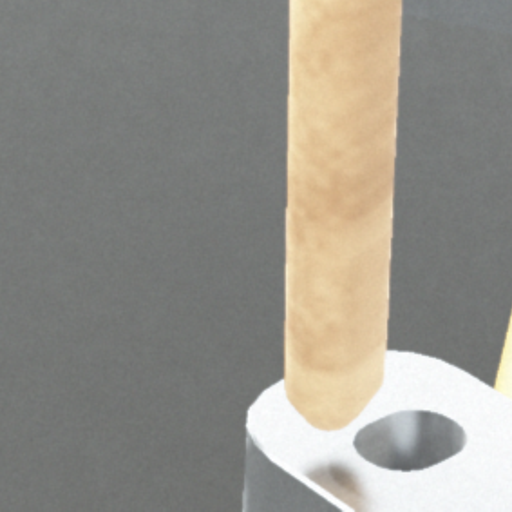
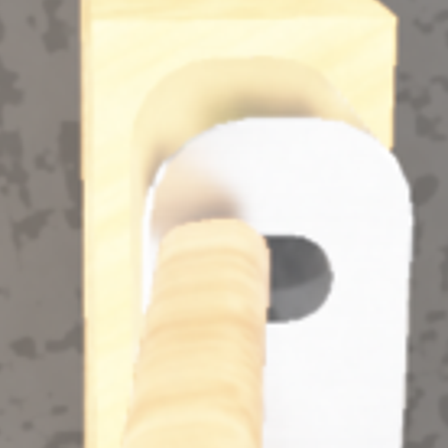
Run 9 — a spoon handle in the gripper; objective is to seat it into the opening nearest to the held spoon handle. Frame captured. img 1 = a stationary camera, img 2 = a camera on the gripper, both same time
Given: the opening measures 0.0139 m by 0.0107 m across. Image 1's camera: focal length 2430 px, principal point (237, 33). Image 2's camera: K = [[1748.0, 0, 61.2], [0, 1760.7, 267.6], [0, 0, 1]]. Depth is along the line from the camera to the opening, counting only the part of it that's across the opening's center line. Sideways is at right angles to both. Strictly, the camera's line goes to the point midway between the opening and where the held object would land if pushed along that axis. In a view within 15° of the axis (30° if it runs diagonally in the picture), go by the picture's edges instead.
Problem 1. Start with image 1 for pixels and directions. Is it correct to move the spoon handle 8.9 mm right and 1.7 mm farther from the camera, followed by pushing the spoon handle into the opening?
No. Tilt the spoon handle's back end 9° farther from the camera, pivoting on its leading end. Twist it 11° clockwise, as seen from its back end. Then make that move, and guide it straight in.
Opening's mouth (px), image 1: (410, 439)
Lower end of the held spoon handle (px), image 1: (333, 410)
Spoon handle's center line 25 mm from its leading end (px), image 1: (339, 232)
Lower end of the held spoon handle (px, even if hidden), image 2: (213, 246)
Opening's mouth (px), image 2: (273, 278)
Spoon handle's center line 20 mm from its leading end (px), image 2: (205, 317)
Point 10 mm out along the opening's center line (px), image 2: (284, 305)
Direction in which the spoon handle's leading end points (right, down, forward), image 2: [0.12, -0.37, 0.92]
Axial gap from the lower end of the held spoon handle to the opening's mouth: 4.1 mm
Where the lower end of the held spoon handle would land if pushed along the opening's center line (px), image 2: (210, 236)
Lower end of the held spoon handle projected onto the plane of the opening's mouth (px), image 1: (331, 441)
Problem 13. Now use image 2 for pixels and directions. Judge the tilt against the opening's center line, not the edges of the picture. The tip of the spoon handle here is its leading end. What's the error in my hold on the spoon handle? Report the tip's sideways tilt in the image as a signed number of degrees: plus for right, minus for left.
8°
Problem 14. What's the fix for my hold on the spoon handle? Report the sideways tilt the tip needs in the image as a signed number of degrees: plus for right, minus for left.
-8°
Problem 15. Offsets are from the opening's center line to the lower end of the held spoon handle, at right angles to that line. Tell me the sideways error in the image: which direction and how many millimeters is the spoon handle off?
Left, 5.3 mm
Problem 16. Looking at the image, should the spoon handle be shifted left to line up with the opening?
No
